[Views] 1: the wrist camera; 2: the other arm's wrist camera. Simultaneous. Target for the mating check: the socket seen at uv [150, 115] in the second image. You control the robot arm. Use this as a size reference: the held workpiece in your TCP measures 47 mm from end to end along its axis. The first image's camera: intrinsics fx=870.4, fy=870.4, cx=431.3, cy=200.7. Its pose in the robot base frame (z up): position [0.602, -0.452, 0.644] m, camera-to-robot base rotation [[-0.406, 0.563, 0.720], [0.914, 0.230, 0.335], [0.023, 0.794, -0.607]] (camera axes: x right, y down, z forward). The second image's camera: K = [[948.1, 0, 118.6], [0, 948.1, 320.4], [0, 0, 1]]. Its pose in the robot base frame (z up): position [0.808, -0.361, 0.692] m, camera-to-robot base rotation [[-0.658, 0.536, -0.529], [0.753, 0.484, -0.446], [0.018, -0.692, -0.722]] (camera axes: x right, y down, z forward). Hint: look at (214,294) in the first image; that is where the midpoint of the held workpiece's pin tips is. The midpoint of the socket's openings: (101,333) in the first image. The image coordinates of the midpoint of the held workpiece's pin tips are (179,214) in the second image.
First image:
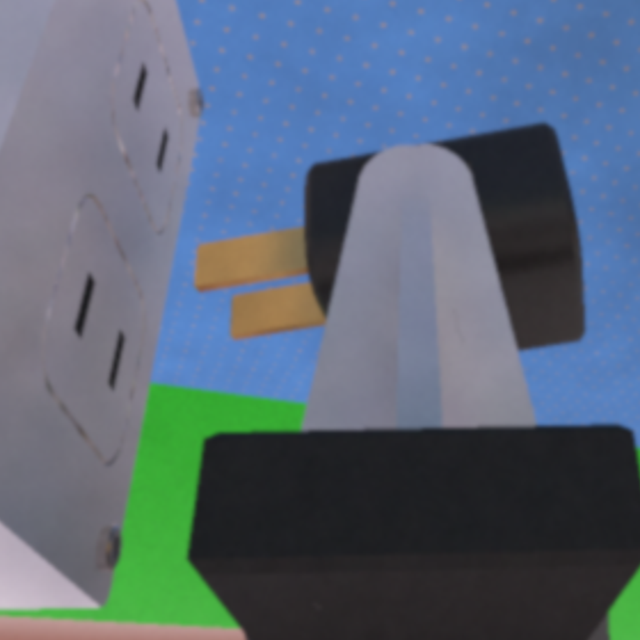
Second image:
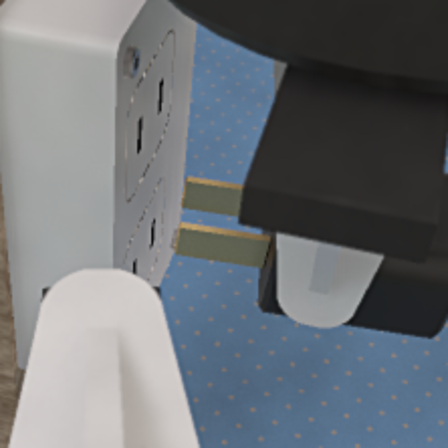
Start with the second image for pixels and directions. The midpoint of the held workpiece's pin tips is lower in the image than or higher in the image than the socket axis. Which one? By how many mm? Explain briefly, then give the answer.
Tip at (179,214), socket at (150,115)
Gap along the axis ≈ 9.2 mm
Pushed straight in, it lands at (130,203)
Its miss has a component of 90.1 px toward the bottom of the picture
Scale that way ≈ 5.7 px/mm
Offset = 90.1 / 5.7 = 15.8 mm
Answer: lower, 15.8 mm
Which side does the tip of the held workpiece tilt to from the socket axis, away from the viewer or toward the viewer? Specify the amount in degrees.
toward, 11°
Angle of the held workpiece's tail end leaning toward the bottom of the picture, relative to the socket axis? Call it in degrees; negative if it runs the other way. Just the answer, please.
-3
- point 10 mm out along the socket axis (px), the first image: (191,332)
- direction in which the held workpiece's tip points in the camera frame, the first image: [-0.98, 0.17, 0.07]
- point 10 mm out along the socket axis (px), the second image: (205,126)
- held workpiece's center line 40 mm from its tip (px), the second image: (405,249)
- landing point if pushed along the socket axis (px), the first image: (143,295)
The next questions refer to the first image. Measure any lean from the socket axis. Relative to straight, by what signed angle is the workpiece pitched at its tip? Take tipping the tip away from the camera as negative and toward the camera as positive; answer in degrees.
-7°
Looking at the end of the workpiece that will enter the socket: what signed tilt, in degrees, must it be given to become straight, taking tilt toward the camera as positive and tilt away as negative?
7°
